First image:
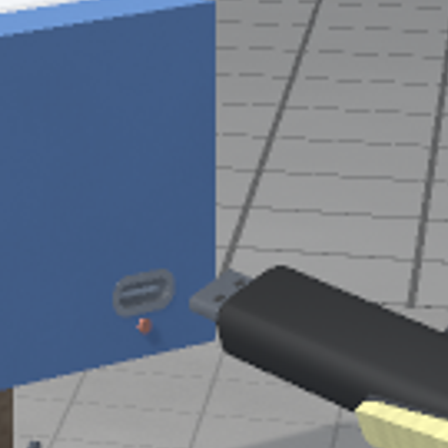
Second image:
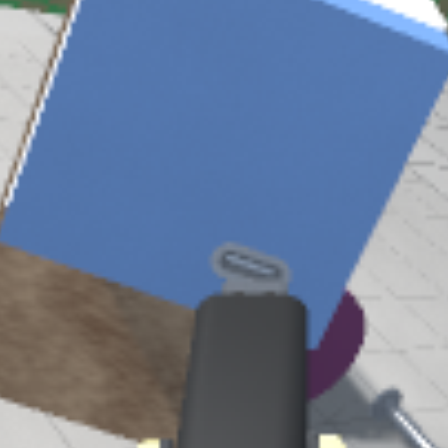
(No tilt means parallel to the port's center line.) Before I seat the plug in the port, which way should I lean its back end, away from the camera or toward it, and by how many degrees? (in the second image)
Toward the camera, by 5 degrees.
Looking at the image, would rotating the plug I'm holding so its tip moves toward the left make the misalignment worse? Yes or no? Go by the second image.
No
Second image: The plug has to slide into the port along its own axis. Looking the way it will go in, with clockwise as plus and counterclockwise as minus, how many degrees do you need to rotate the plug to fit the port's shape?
+24°
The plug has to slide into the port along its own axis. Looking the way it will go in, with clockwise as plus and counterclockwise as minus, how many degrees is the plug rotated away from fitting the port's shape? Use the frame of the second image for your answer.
-24°
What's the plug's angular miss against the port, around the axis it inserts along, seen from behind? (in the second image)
24 degrees counterclockwise
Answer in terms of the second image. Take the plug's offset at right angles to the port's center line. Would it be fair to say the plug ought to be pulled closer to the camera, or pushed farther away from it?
pushed
